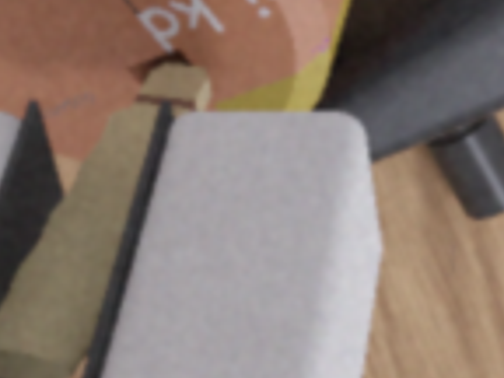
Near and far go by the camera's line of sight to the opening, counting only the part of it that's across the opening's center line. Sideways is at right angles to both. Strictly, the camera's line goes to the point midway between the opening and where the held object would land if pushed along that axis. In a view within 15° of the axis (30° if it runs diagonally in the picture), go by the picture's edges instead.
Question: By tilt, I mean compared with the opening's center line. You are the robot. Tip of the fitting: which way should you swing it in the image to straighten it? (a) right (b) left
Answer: b
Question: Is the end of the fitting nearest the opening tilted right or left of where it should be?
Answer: right
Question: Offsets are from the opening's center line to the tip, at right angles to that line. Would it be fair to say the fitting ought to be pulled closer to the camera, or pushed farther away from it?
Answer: pushed
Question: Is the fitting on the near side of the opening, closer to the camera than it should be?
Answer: Yes
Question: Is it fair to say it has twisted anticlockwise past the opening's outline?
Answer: No
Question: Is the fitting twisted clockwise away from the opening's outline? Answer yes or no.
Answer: Yes
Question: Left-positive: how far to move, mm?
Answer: 2 mm
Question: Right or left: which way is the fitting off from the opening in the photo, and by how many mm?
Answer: Right, 2 mm
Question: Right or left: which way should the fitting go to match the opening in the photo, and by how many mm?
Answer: Left, 2 mm
